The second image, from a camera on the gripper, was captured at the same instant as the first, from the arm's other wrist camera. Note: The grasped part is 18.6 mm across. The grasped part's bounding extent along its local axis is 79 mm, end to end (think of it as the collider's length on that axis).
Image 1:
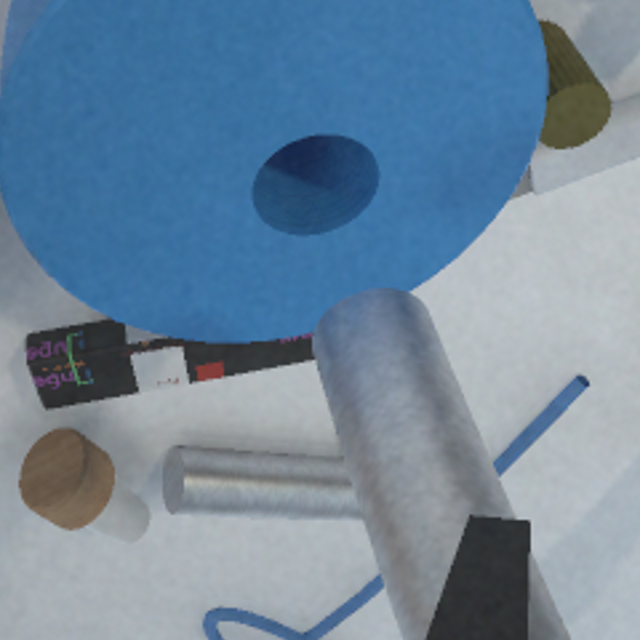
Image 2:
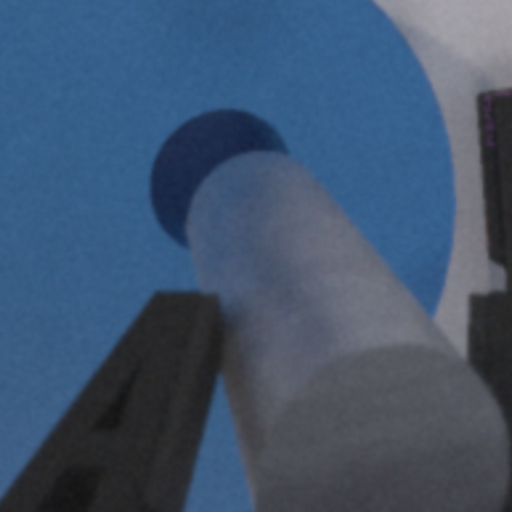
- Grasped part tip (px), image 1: (372, 335)
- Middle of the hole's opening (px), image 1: (316, 186)
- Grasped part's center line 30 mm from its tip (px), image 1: (428, 492)
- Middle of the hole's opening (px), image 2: (222, 181)
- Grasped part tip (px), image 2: (258, 221)
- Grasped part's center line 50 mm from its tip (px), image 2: (319, 344)
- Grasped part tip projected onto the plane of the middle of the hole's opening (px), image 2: (213, 178)
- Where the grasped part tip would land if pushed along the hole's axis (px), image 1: (320, 180)
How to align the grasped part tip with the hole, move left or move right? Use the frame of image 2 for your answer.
Right
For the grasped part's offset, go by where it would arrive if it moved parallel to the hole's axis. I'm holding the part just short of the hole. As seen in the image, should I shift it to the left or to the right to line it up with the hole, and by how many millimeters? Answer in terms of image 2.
To the right, 1.5 mm
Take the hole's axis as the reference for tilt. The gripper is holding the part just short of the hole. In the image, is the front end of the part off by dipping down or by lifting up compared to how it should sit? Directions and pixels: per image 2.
up
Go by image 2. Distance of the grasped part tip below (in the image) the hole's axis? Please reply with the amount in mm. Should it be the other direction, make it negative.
-0.6
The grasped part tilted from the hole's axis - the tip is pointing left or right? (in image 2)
Right
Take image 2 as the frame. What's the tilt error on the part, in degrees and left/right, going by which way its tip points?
5° right
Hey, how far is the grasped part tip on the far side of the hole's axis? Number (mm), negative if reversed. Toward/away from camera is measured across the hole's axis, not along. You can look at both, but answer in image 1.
-1.3
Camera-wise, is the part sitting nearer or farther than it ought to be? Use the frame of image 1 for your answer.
nearer
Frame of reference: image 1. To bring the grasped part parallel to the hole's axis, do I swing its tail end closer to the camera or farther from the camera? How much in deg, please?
Farther, 5°
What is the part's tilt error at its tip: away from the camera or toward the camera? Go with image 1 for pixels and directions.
The tip is off by 5° away from the camera.
